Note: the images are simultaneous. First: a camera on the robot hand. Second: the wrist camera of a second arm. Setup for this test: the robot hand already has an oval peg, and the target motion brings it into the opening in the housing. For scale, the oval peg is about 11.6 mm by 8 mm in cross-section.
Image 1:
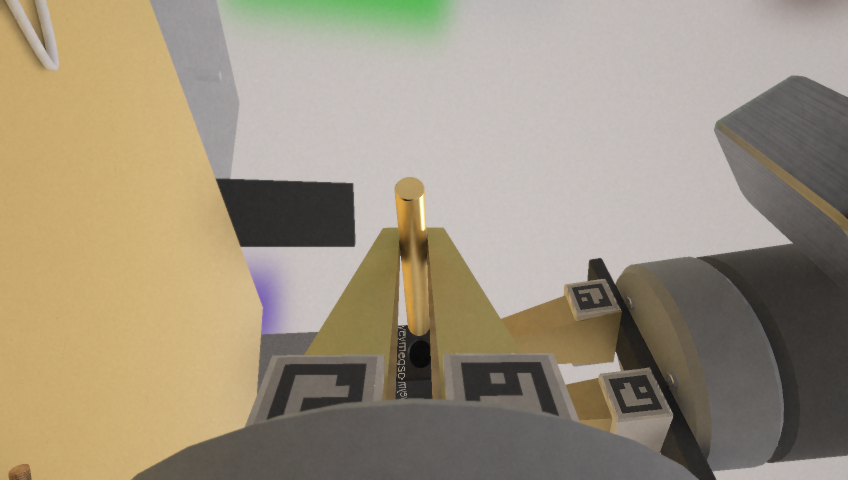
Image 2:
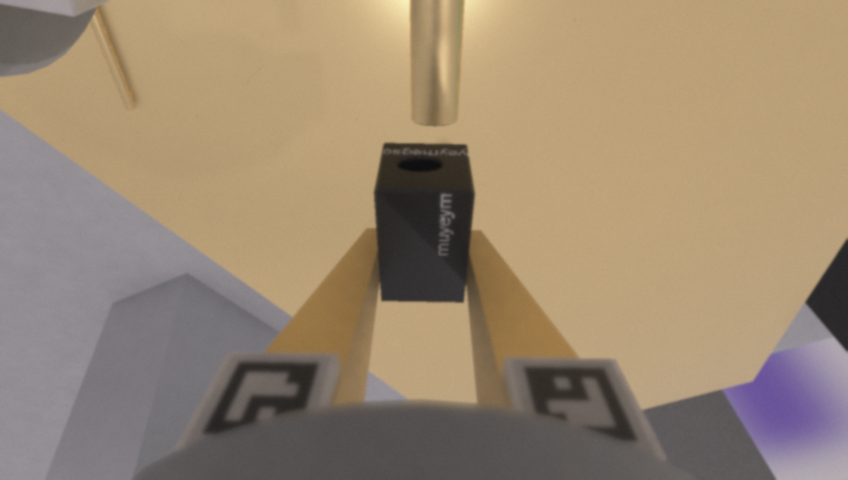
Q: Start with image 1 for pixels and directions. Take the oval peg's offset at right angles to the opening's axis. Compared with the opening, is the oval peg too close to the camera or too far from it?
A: Too far
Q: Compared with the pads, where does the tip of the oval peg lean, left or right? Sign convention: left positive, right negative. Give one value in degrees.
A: -3
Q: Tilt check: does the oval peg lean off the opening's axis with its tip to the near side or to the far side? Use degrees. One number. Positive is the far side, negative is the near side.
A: 1
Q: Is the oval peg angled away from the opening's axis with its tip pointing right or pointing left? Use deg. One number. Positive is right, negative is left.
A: -1
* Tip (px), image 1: (418, 323)
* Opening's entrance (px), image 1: (420, 352)
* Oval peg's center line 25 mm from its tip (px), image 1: (415, 271)
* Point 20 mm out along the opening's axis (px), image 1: (417, 315)
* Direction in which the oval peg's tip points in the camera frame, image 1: [0.04, 0.77, 0.64]
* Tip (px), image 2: (434, 120)
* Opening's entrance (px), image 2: (419, 163)
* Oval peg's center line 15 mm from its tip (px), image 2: (436, 55)
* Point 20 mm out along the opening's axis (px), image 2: (420, 86)
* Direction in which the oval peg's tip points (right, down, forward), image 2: [0.00, 0.78, 0.63]
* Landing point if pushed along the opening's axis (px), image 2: (433, 164)
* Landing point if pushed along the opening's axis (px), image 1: (420, 344)
